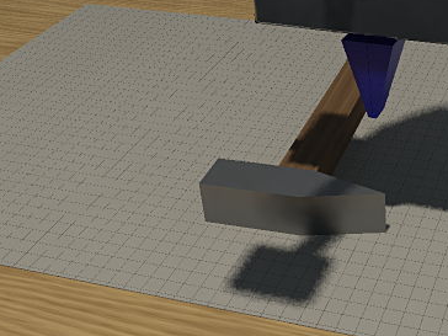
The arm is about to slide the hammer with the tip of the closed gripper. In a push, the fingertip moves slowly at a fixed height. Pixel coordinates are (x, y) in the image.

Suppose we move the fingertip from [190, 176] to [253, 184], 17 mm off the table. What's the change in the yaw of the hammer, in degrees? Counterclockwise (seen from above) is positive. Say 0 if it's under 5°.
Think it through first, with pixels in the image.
In the image, it goes mostly right.
The center of mass is at [285, 191]. Projected to the push's height, it's at [284, 186].
The push's line passes through the center of mass.
Pushing right, through the center of mass, slides it with almost no turn.
Answer: 0
